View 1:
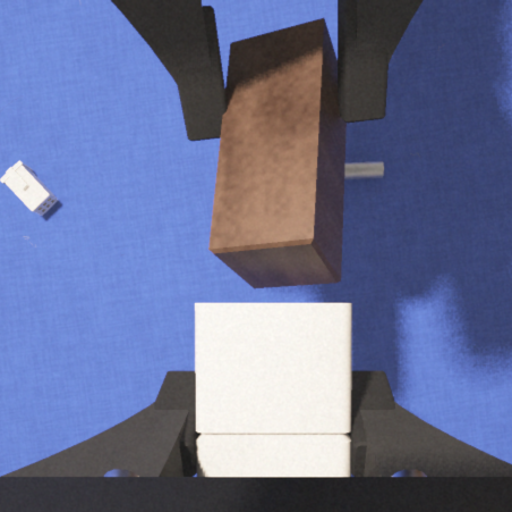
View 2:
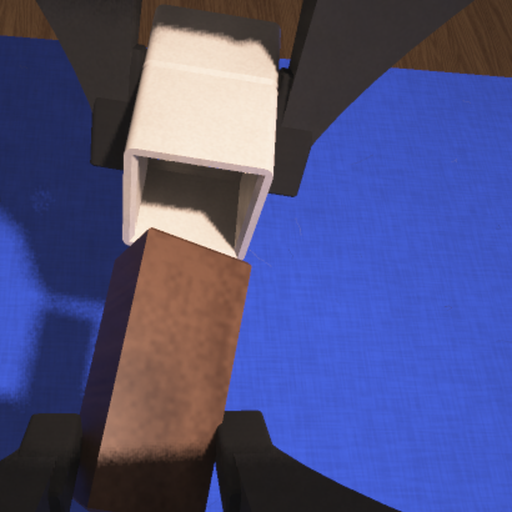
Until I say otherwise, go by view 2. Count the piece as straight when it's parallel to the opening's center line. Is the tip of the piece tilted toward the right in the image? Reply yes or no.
yes
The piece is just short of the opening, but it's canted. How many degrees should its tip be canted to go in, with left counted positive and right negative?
+4°
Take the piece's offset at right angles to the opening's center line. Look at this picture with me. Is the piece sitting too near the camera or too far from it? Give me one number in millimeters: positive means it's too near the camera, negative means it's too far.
-6.1 mm
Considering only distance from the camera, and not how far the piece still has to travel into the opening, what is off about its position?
It is too far from the camera
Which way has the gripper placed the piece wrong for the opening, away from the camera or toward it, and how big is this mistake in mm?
Away from the camera, 6.1 mm.
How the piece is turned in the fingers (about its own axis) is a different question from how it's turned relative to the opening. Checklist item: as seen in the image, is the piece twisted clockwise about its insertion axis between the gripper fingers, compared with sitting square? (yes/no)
Yes
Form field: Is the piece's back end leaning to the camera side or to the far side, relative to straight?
The back end leans 16° to the far side.
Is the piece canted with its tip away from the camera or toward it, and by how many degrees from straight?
Tip toward the camera, 16°
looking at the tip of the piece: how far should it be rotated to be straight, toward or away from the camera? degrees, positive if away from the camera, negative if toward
+16°
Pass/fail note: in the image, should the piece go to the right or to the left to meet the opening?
To the right
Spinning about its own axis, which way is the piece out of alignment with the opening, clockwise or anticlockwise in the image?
It's out clockwise.
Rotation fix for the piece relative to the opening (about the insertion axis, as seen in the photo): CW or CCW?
CCW
